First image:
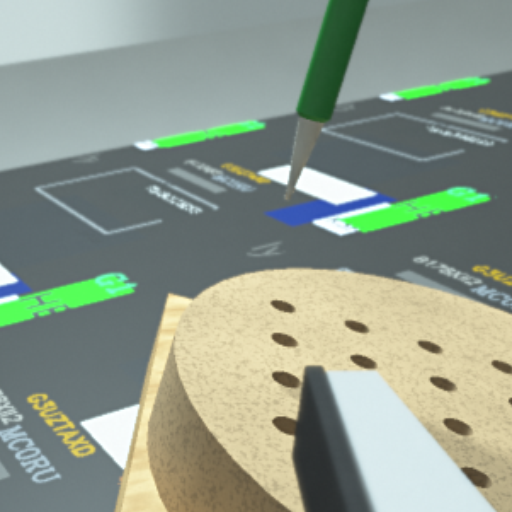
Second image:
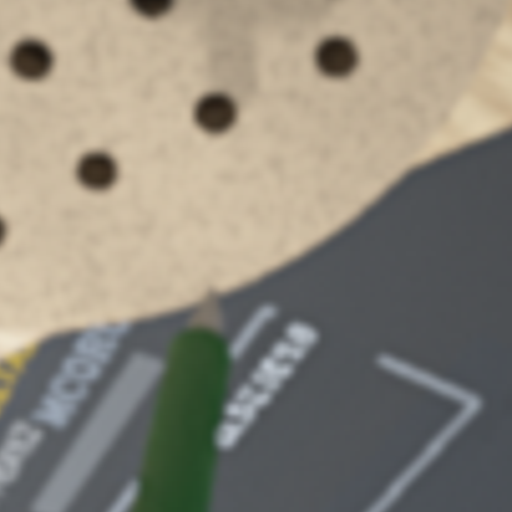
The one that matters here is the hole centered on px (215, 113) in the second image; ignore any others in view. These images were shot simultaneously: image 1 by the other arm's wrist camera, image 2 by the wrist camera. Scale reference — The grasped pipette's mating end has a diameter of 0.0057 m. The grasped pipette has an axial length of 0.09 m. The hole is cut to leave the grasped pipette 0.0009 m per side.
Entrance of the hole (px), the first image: [286, 379]
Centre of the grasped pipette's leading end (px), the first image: [286, 199]
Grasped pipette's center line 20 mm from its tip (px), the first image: [314, 109]
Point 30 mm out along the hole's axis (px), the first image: [329, 267]
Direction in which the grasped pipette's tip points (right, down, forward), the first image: [-0.23, 0.88, 0.42]
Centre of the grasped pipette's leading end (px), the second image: [212, 289]
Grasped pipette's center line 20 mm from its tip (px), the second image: [199, 358]
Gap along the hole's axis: 39.6 mm
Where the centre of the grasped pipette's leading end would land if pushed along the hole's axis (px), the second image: [206, 202]
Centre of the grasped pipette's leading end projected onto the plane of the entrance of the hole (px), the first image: [235, 349]
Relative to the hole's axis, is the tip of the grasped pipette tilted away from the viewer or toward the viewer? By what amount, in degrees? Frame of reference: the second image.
3.4° toward
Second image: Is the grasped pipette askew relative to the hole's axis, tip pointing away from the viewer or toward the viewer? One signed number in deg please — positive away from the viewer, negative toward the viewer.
-3.4
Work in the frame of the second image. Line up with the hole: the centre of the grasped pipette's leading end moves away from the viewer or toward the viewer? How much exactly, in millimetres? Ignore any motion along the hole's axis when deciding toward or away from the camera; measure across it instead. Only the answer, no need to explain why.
15.2 mm toward
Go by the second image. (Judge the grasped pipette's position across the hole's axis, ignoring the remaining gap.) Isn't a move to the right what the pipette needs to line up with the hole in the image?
Yes
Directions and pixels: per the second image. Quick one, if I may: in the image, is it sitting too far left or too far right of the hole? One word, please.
left
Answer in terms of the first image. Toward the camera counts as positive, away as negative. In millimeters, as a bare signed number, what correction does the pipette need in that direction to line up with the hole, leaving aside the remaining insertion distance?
6.0
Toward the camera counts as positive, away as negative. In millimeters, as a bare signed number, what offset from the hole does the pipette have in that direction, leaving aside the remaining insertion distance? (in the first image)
-6.0
